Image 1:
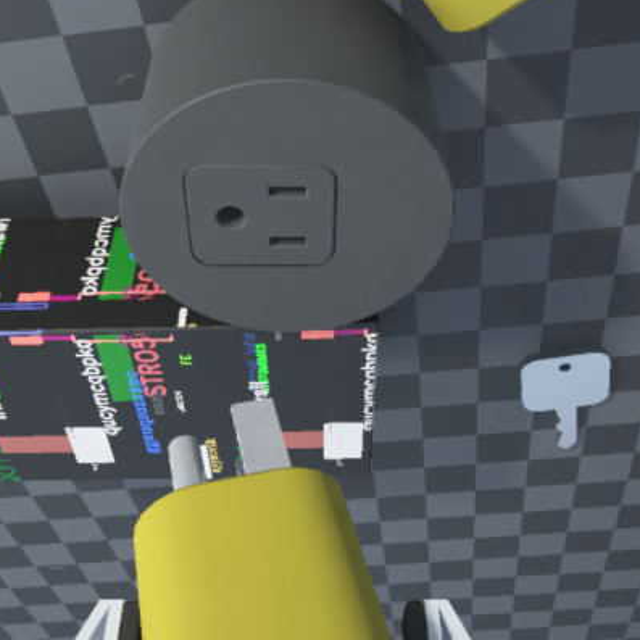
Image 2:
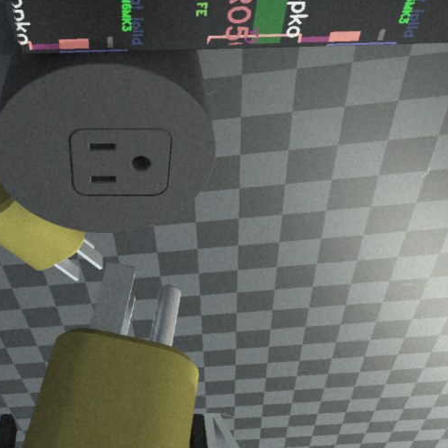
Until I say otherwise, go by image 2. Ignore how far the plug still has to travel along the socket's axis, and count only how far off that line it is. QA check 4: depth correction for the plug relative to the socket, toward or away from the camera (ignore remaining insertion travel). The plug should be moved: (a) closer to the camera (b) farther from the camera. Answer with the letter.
b
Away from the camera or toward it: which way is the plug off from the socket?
toward
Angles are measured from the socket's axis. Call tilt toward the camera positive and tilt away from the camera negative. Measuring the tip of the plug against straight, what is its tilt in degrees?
+7.0°
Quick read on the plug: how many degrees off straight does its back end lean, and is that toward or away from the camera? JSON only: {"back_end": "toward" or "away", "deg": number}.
{"back_end": "away", "deg": 7.0}
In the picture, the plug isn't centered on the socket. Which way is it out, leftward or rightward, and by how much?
Rightward, 5.4 mm
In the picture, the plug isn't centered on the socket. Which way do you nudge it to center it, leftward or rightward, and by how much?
Leftward, 5.4 mm
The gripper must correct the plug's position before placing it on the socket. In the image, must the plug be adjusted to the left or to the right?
To the left
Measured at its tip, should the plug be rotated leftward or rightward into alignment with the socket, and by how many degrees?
Leftward, 13.2°
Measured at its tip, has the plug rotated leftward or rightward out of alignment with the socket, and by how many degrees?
Rightward, 13.2°
